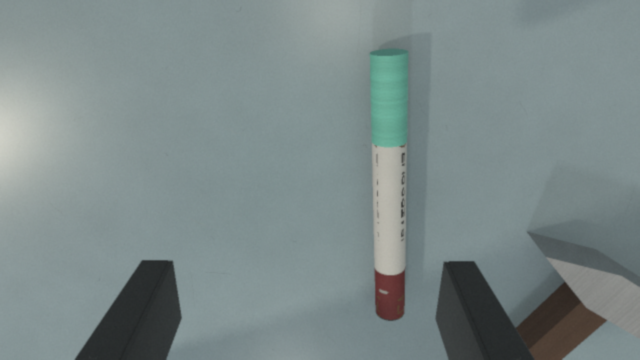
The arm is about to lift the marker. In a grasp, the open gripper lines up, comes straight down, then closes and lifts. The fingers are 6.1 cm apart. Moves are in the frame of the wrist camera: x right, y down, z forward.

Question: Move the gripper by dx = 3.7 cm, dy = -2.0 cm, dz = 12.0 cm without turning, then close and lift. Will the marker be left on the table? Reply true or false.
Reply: false
